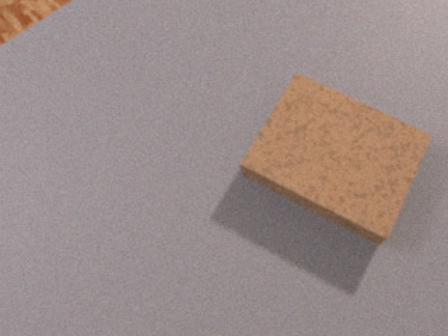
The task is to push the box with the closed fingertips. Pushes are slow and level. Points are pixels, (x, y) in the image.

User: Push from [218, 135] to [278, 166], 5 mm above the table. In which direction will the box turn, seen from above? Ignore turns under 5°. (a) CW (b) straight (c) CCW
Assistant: c
